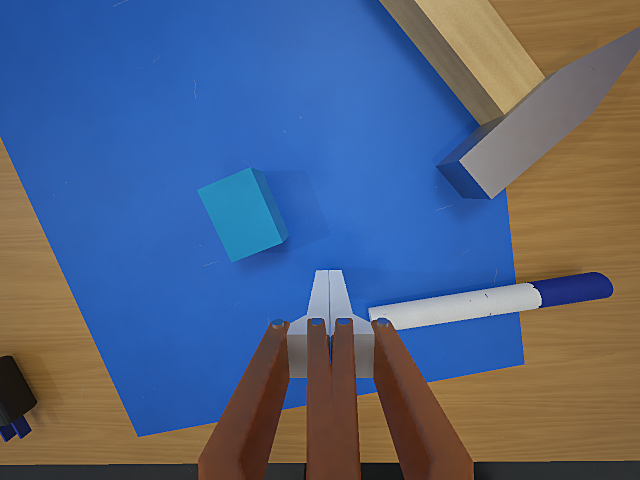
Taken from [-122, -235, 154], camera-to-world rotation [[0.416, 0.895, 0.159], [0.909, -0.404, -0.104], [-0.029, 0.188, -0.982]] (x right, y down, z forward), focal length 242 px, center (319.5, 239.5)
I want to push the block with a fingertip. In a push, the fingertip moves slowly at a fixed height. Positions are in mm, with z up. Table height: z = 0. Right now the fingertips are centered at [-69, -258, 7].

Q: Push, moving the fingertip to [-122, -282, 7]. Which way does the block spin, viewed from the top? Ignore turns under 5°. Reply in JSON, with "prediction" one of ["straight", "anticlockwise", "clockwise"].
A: {"prediction": "straight"}
